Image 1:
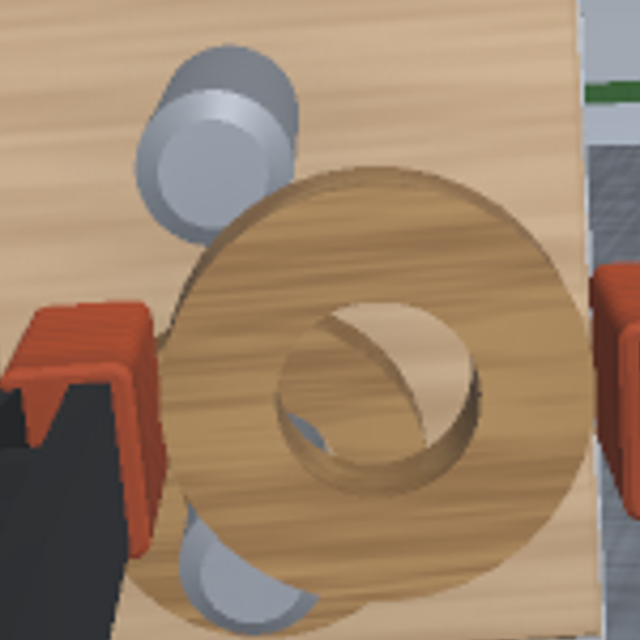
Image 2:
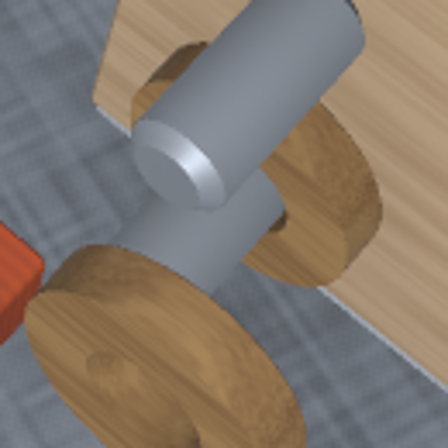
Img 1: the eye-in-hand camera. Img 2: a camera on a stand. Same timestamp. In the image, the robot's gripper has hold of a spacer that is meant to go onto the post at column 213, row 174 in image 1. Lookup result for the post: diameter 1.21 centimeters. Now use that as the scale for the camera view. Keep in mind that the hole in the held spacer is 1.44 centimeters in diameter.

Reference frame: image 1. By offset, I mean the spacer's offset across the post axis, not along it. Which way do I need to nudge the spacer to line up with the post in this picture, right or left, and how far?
Left, 12 mm
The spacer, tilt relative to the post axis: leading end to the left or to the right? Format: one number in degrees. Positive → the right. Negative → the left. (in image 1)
-1
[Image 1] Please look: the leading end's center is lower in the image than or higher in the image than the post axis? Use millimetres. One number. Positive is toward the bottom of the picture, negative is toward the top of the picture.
13
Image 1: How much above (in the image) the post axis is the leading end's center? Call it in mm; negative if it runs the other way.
-13
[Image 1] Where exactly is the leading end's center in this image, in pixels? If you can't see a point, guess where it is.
x=373, y=371
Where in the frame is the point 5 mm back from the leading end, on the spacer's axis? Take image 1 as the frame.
x=377, y=391
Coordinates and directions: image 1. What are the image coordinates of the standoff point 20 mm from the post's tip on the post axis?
x=196, y=234
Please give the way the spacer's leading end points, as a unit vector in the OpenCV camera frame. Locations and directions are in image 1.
[-0.04, -0.31, 0.95]
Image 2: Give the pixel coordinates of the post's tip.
x=166, y=177
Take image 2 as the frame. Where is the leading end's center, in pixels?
x=183, y=355
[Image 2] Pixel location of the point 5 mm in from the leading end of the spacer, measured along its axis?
x=155, y=389
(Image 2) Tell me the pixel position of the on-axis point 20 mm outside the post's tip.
x=45, y=308
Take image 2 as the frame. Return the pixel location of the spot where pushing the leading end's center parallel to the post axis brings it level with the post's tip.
x=228, y=304
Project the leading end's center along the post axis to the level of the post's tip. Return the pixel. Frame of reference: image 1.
x=371, y=341
